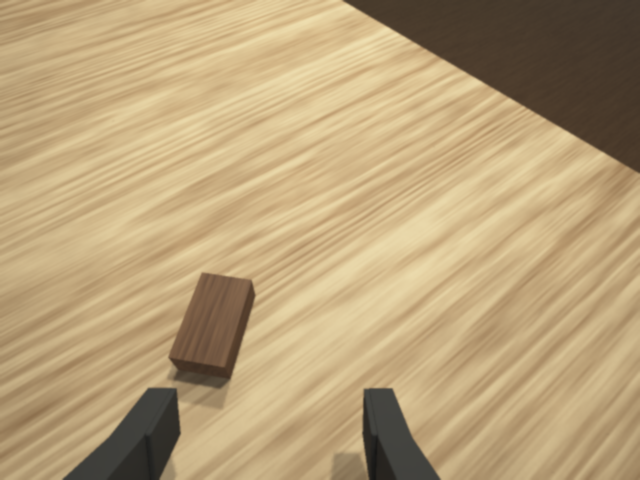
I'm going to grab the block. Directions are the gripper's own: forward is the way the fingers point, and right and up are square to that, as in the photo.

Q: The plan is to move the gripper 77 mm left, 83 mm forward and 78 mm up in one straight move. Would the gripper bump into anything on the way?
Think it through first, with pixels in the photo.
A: Path of the gripper's tip: [271, 411] to [148, 196]
Height above the table: 43 mm to 48 mm
Nothing is in the way.
Answer: No
